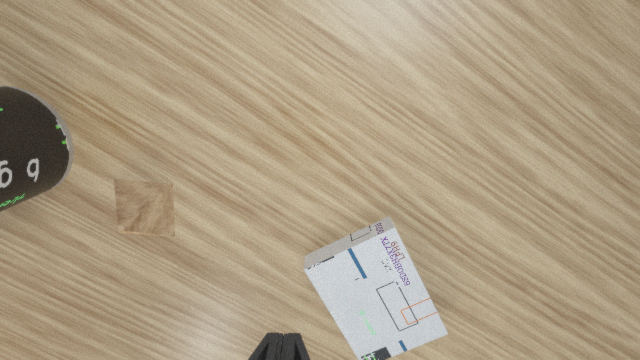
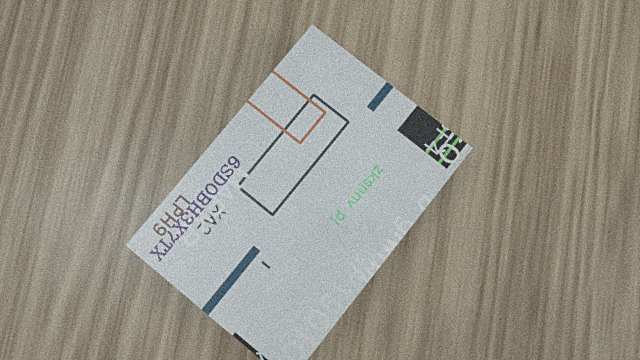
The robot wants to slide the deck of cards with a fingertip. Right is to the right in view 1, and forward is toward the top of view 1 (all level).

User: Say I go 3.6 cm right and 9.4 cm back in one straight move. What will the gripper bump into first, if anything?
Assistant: Nothing
